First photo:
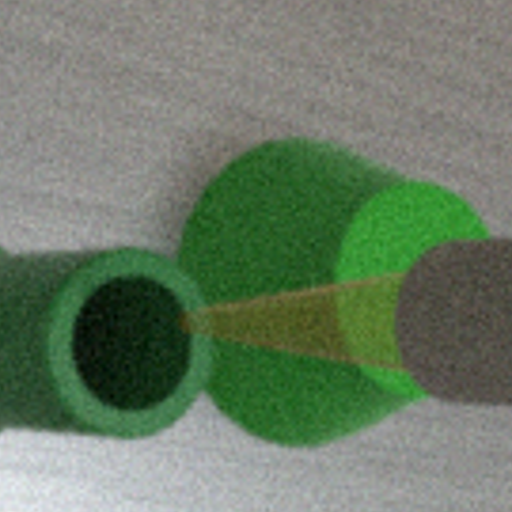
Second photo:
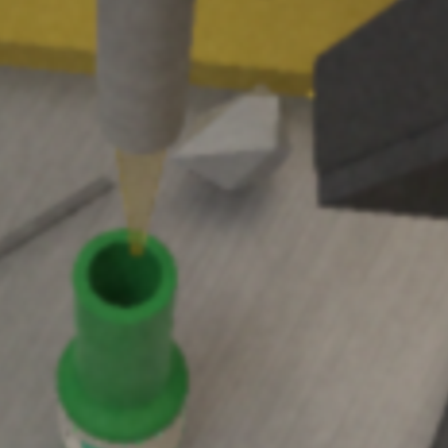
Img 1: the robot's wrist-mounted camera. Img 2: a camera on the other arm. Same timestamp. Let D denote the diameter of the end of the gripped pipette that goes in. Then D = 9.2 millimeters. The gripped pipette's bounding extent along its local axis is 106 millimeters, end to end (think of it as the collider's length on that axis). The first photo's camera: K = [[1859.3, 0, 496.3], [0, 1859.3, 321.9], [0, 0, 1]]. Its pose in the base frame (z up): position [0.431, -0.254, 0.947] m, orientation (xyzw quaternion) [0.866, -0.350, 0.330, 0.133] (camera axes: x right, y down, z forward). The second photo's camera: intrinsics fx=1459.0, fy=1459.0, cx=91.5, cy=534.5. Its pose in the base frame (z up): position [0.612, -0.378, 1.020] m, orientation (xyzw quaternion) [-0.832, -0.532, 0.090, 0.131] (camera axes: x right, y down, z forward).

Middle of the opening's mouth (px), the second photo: (124, 274)
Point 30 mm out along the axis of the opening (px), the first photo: (312, 346)
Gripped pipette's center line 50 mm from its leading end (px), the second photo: (143, 74)
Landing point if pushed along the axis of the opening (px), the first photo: (133, 321)

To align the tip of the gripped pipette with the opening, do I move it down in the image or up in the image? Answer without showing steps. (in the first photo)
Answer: Down
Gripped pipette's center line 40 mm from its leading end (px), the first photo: (461, 321)
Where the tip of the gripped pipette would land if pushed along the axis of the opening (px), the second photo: (136, 277)
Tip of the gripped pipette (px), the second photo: (137, 250)
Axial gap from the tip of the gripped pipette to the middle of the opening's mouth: 9.8 mm
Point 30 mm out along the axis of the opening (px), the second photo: (127, 183)
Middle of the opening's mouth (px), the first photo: (133, 343)
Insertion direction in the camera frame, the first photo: [-0.66, 0.00, 0.75]

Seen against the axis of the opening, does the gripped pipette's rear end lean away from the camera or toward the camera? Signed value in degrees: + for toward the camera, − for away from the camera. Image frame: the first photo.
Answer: 0
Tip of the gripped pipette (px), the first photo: (187, 321)

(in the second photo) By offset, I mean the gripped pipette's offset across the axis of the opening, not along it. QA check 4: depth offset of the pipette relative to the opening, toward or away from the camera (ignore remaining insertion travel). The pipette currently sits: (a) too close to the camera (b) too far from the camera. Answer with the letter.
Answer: a
